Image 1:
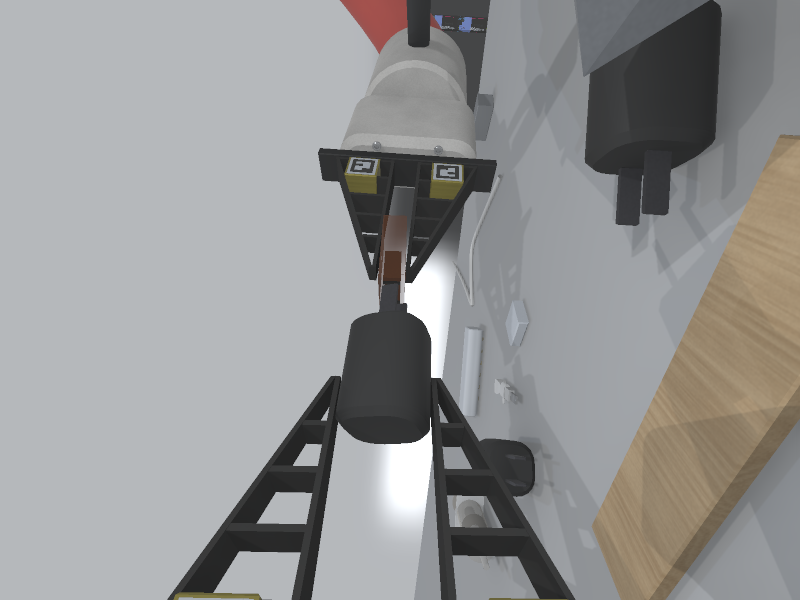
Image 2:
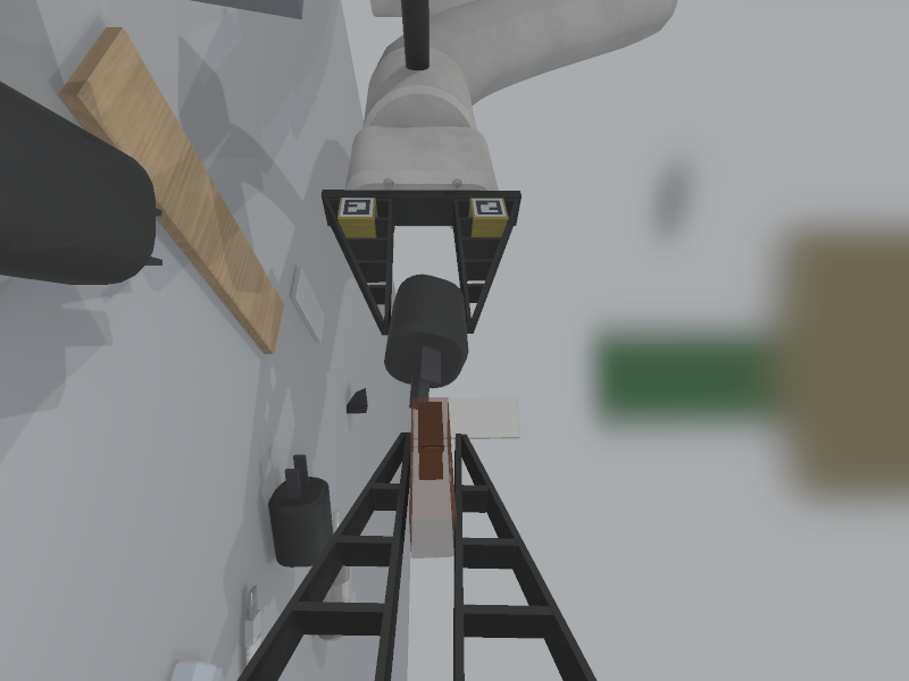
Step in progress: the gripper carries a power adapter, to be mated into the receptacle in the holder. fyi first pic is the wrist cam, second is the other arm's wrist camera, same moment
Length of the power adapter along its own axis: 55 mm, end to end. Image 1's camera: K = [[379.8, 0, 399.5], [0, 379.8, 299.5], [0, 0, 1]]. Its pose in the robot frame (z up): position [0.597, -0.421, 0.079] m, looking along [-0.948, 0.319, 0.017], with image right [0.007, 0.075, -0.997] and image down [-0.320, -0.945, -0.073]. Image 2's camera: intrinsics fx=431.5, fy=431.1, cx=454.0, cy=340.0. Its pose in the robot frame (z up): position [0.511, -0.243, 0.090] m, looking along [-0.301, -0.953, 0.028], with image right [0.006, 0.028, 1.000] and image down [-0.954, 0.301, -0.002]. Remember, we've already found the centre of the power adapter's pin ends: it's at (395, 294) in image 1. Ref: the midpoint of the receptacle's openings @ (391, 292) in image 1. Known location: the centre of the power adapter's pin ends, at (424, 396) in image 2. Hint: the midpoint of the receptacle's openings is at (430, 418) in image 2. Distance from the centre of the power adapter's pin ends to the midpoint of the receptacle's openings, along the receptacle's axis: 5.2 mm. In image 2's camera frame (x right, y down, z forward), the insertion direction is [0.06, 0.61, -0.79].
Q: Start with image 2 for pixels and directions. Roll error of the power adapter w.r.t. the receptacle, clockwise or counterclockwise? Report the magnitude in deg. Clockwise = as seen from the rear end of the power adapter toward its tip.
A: Counterclockwise, 18°

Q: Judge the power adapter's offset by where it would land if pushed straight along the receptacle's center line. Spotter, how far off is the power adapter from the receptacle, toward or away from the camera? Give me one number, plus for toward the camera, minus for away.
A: +5 mm

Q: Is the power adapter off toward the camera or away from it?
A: toward
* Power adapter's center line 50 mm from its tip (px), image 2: (427, 310)

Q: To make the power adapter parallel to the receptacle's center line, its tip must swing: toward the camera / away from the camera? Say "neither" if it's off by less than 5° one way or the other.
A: neither
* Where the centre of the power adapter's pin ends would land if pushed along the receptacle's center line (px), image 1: (395, 285)
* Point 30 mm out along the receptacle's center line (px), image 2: (428, 358)

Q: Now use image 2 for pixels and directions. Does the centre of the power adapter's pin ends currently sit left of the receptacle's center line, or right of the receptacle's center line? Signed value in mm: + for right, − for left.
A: -2
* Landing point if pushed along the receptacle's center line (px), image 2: (424, 407)

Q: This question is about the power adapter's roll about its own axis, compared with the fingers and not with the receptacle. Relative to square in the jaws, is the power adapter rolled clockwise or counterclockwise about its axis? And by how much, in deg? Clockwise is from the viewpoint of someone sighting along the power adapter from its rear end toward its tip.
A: Counterclockwise, 18°
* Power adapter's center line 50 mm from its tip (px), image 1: (384, 414)

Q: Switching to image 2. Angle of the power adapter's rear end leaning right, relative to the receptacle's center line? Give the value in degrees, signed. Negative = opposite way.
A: +2

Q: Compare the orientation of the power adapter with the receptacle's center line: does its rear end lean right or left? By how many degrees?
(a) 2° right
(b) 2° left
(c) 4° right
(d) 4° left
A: a
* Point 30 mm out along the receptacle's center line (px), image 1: (388, 354)
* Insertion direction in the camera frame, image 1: [0.03, -0.78, 0.62]

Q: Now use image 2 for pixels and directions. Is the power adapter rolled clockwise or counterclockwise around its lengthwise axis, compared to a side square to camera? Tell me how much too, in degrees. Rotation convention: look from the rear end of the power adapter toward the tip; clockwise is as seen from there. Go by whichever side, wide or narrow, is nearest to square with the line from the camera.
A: Counterclockwise, 15°
